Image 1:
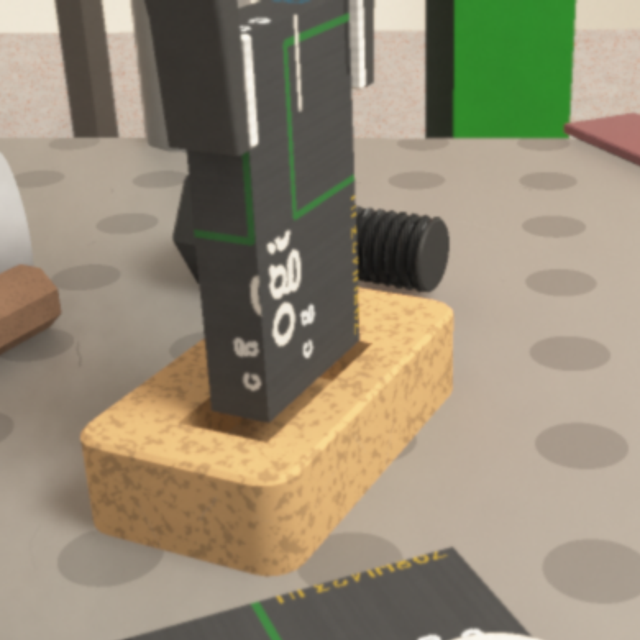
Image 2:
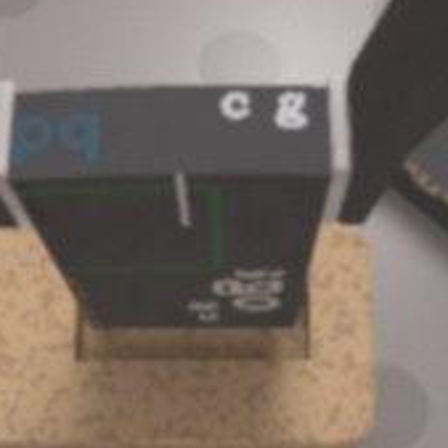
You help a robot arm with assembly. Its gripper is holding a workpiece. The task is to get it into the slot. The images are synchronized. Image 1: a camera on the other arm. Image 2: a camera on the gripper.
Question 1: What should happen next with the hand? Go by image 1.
It's lined up and straight, so slide it straight in.
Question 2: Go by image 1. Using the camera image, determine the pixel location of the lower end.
(289, 373)
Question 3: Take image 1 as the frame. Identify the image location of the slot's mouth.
(280, 381)
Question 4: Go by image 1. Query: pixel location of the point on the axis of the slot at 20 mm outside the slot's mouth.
(274, 287)
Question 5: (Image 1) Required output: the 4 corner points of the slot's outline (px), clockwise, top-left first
(177, 423), (292, 329), (372, 343), (266, 443)
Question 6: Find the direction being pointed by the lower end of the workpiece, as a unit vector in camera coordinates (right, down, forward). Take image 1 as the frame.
[0.02, 0.89, 0.46]
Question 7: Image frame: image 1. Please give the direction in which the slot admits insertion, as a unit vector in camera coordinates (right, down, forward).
[0.02, 0.89, 0.46]
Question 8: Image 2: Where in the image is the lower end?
(192, 297)
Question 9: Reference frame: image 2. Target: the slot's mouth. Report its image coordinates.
(192, 311)
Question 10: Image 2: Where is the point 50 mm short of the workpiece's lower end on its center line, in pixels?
(177, 192)
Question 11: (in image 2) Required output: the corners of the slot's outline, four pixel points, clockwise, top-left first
(77, 267), (308, 265), (310, 360), (73, 361)
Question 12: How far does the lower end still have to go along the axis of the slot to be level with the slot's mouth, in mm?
2.2 mm
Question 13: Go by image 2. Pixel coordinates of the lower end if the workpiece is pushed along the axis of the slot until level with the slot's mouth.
(193, 300)
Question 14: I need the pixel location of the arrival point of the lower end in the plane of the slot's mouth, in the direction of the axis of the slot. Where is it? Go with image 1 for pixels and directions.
(290, 383)
